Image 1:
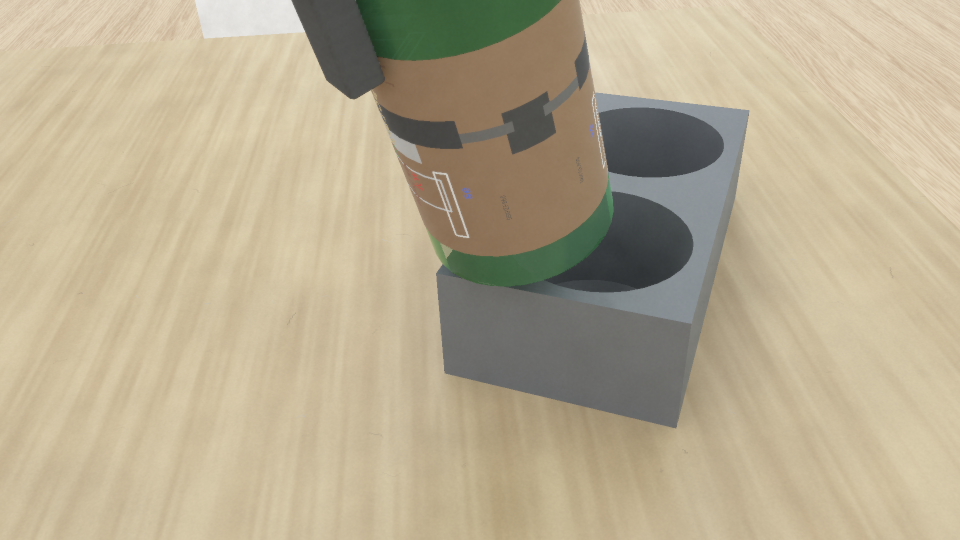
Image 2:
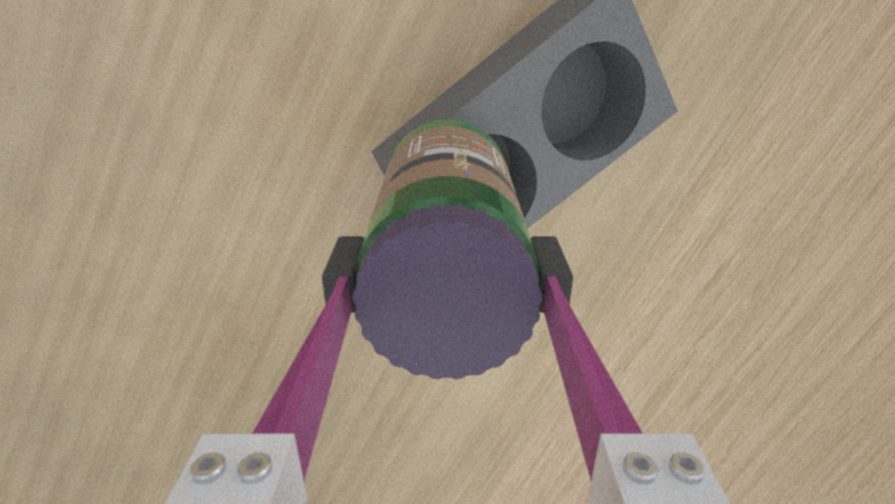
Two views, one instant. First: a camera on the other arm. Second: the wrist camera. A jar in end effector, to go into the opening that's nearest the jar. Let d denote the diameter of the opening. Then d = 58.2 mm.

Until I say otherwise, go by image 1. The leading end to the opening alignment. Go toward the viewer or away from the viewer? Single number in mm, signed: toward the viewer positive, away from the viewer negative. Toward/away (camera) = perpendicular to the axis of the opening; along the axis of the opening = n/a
-5

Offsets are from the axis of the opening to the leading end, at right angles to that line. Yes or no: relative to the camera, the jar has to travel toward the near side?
No

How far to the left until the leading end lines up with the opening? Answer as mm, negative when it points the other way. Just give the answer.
-24

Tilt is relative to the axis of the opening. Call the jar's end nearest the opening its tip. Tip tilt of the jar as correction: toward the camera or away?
As correction, the tip should be tilted 11.3° toward the camera.

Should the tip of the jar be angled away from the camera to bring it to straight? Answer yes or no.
no

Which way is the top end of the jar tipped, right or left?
It's tipped left.

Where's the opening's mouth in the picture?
x=599, y=236

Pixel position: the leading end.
x=522, y=221

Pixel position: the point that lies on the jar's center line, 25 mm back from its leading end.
x=504, y=159

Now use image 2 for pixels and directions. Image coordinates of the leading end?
x=447, y=178

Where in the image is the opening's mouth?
x=484, y=190

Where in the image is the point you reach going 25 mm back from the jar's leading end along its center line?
x=447, y=197

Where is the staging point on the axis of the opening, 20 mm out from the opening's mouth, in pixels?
x=498, y=204

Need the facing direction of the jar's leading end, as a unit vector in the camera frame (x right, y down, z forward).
[0.00, -0.47, 0.88]

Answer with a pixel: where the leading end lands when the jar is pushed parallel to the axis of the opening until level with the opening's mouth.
x=443, y=173

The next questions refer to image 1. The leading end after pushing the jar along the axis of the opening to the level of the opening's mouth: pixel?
x=522, y=244

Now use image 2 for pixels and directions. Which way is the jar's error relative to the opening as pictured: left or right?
Left

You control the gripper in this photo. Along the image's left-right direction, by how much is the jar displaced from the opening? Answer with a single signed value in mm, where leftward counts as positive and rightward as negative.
+22 mm
